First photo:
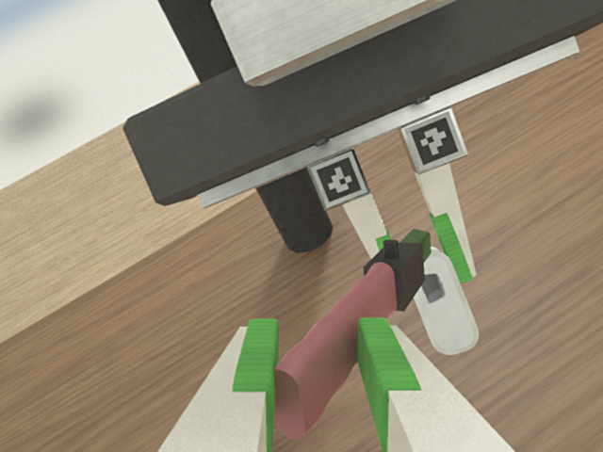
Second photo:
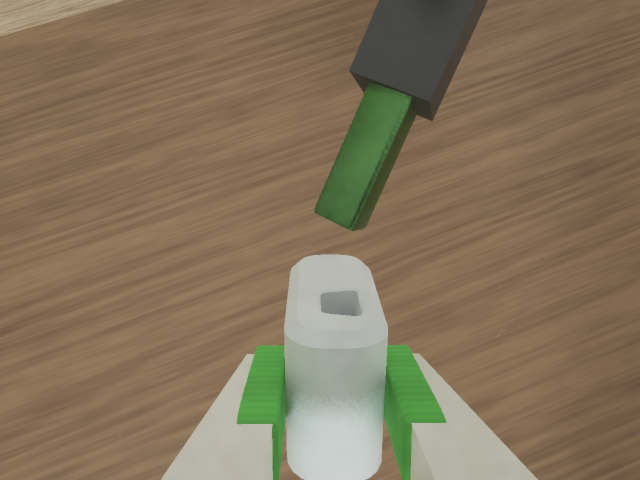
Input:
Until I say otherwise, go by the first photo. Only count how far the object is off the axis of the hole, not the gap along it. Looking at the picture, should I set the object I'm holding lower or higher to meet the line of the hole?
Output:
lower
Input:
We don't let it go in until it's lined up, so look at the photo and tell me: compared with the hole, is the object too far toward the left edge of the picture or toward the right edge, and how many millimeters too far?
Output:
Toward the left edge, 4.7 mm
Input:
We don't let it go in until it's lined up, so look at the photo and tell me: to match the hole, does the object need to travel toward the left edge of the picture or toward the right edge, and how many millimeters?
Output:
Toward the right edge, 4.7 mm
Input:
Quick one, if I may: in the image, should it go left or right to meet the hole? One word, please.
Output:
right
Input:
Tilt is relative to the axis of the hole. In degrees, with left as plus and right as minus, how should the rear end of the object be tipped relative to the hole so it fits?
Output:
-19°
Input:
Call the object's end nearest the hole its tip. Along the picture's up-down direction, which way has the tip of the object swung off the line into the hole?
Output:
Upward
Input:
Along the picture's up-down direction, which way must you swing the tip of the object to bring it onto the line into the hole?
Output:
Downward
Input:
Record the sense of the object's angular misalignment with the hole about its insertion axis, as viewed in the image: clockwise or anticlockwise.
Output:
clockwise
